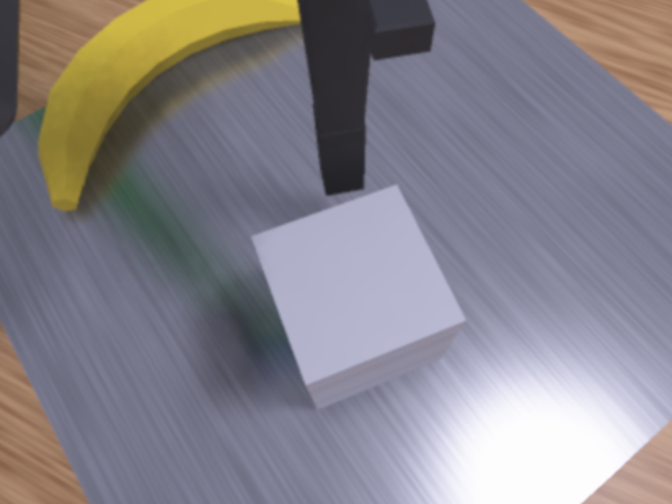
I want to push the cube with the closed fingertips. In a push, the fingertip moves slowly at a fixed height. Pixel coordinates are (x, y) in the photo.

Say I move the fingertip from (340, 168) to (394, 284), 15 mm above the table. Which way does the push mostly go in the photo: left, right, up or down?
down

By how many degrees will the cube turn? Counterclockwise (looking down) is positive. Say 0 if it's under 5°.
-29
